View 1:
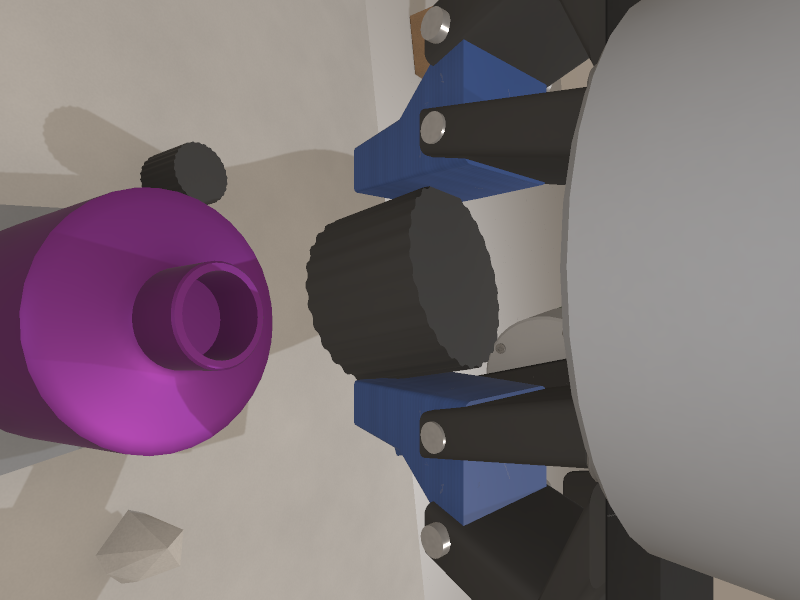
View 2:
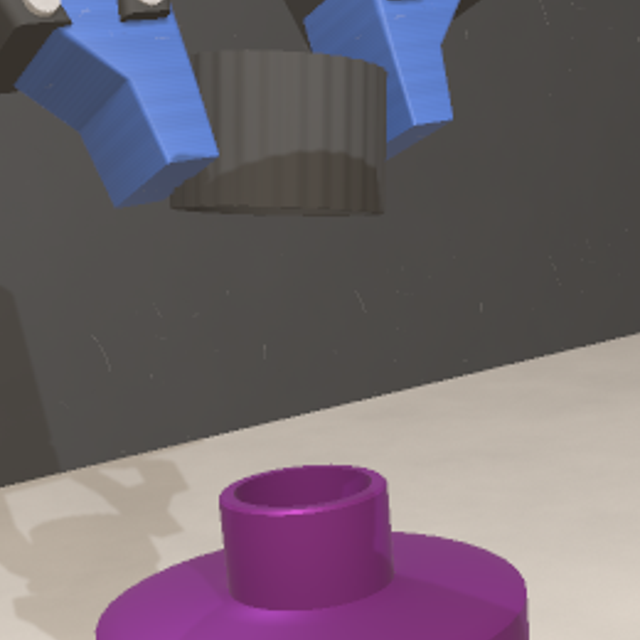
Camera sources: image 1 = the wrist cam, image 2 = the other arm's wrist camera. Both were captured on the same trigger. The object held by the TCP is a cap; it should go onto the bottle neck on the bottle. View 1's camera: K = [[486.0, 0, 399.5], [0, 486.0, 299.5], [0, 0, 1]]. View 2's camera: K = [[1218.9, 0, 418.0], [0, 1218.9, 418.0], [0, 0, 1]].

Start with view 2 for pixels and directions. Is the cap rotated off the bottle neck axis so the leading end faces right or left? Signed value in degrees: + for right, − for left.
-6
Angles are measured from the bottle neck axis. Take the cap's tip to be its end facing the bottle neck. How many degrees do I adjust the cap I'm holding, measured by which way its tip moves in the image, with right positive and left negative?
6°
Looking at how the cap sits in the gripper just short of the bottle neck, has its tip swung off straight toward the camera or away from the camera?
Its tip has swung 5° toward the camera.
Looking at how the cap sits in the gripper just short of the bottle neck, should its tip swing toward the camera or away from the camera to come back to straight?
Its tip should swing 5° away from the camera.
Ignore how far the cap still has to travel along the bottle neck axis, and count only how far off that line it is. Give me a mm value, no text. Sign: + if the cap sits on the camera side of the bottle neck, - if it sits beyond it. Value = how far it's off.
-1.2
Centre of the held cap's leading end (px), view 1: x=364, y=299
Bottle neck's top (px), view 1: x=222, y=315
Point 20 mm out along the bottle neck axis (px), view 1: x=279, y=310
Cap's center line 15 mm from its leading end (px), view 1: x=427, y=283
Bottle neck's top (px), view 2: x=303, y=486
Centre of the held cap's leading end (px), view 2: x=278, y=211
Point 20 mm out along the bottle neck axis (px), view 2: x=291, y=367
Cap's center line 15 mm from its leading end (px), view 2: x=278, y=114
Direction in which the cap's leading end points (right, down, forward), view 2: [-0.02, 0.99, 0.12]
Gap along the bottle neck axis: 45.0 mm
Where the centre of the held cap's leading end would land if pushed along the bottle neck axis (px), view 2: x=304, y=484
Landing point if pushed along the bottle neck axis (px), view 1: x=219, y=312
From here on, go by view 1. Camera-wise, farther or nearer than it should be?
Nearer
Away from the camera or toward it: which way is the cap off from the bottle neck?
toward
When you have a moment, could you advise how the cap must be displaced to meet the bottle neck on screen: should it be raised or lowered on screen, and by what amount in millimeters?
Lowered, 0.8 mm
